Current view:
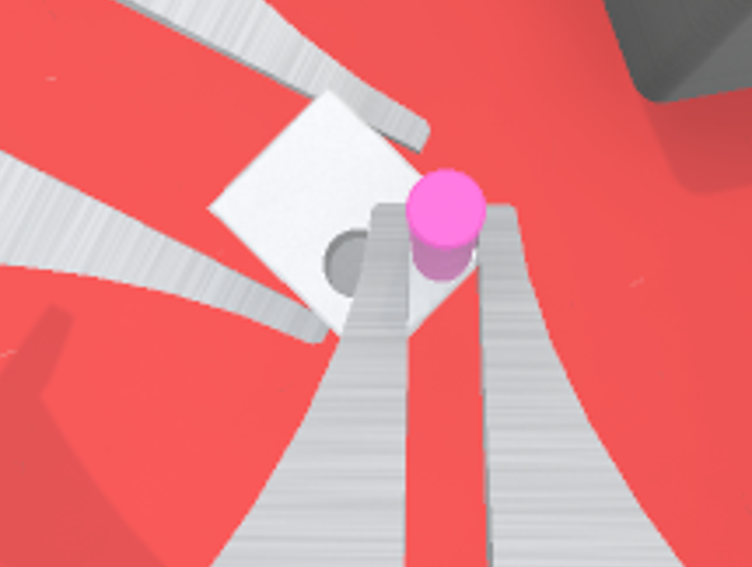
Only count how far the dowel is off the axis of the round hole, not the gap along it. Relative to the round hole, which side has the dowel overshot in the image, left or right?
Right

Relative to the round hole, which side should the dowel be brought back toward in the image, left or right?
Left

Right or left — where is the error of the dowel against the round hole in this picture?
Right

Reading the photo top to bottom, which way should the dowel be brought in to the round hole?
Toward the bottom
